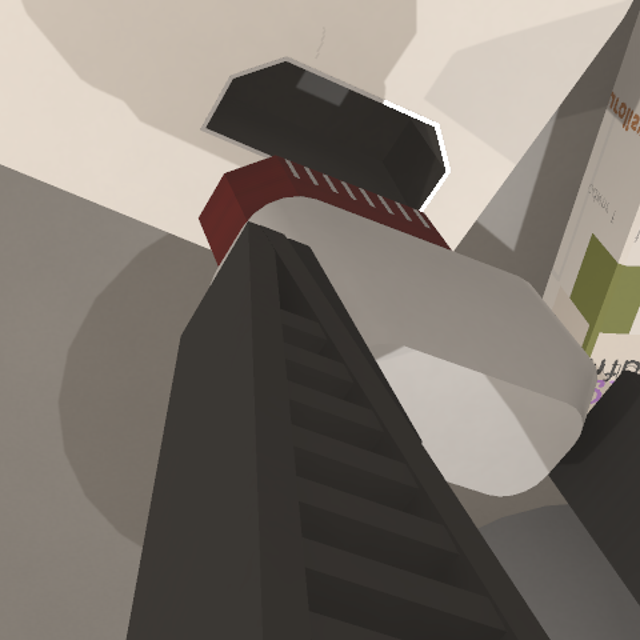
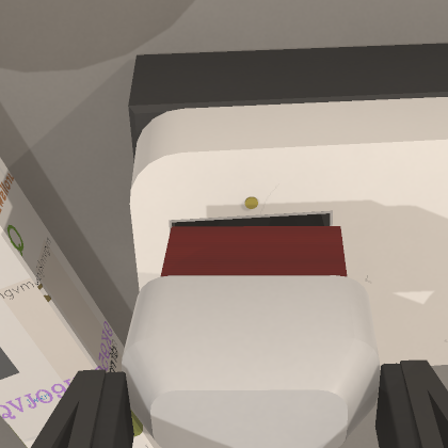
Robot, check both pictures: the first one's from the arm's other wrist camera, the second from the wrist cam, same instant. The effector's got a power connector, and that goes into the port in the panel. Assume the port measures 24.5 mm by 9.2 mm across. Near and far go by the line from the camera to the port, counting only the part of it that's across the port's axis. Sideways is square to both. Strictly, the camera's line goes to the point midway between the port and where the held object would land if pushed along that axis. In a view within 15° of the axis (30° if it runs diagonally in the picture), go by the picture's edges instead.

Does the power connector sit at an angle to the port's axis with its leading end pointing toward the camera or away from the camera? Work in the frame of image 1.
toward
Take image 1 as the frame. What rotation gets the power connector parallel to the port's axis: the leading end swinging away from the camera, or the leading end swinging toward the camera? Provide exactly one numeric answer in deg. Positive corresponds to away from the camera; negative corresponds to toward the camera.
5
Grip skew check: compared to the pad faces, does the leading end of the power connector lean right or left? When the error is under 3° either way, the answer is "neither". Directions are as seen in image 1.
neither
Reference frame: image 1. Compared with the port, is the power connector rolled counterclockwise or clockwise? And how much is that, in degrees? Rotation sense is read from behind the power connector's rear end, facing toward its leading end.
0°
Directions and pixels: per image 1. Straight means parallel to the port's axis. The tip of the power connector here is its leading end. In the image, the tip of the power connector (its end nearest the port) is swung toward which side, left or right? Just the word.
left
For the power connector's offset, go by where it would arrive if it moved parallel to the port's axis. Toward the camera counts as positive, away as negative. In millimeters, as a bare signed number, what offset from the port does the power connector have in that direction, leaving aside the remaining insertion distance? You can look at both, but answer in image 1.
-3.1
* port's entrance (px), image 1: [335, 134]
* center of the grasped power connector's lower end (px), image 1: [326, 220]
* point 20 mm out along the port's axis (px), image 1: [382, 223]
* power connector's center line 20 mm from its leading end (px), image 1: [395, 335]
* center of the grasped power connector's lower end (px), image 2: [256, 249]
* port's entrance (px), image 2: [252, 242]
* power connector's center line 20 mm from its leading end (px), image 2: [252, 346]
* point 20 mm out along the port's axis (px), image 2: [263, 326]
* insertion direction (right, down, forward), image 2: [-0.10, -0.48, 0.87]
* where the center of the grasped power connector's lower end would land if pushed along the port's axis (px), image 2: [251, 214]
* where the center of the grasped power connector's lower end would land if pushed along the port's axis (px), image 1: [308, 178]
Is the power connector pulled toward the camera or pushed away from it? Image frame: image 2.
pulled
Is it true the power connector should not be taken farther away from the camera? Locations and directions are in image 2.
No
